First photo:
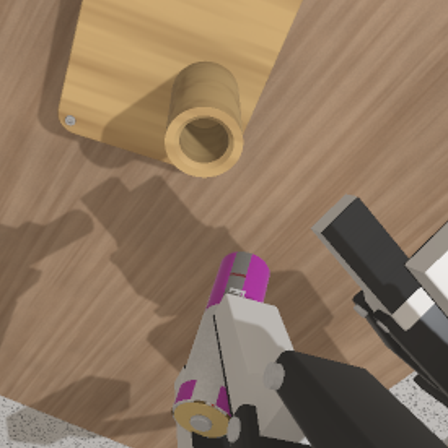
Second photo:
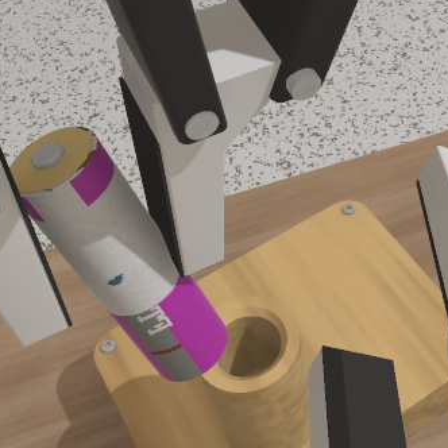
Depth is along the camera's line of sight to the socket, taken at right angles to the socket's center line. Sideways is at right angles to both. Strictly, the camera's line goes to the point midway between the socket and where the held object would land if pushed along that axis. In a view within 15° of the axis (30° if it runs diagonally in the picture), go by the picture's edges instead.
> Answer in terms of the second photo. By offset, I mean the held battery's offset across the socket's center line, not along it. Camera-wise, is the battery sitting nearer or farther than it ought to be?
nearer

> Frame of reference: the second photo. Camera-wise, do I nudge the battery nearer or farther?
farther

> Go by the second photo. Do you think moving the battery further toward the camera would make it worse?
Yes

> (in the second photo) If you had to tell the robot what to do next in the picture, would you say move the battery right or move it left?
I'd say move it right.

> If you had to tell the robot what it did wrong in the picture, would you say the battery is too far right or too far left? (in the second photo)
I'd say it's too far left.

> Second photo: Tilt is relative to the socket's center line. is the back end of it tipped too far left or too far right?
left

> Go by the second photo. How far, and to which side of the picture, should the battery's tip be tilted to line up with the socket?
10° to the left

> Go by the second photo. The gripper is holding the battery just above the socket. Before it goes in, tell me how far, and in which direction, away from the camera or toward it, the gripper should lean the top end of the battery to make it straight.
10 degrees, toward the camera
